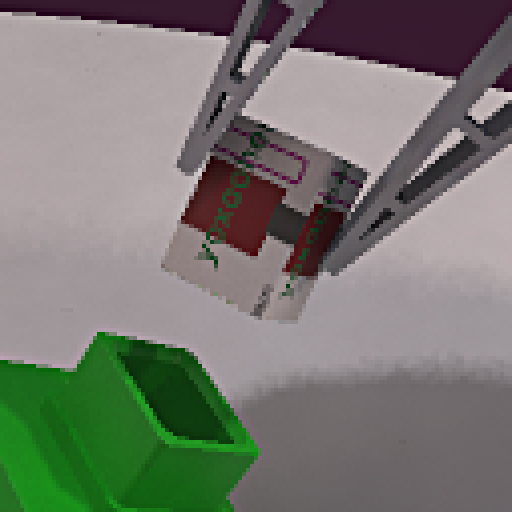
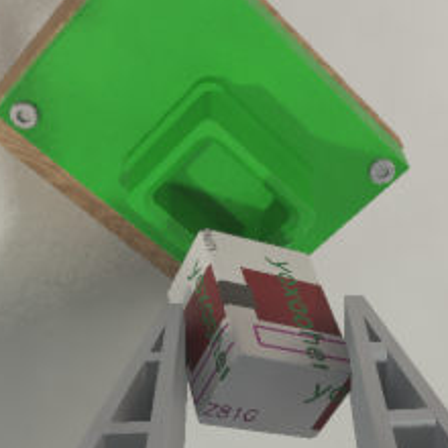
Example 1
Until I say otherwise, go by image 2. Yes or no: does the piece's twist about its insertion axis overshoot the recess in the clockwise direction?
No

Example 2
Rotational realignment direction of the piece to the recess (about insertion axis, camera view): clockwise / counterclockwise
clockwise

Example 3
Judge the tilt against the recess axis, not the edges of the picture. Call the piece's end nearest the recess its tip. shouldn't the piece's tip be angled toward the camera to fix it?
no

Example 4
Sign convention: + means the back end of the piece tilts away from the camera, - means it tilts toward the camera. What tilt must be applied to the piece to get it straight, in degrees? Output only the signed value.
-11

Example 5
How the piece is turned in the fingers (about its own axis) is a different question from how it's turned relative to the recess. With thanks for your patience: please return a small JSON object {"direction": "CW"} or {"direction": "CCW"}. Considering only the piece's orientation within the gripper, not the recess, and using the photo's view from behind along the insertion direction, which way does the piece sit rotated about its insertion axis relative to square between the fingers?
{"direction": "CW"}

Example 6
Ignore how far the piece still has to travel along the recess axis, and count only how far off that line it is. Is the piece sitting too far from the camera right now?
Yes

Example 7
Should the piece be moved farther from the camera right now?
No

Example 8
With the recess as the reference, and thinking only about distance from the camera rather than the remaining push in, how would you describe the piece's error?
Further from the camera than the target

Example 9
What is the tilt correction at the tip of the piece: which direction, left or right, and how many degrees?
Right, 11°

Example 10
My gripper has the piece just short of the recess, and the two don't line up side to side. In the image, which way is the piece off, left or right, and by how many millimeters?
Right, 3 mm

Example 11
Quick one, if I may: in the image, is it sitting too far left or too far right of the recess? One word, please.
right
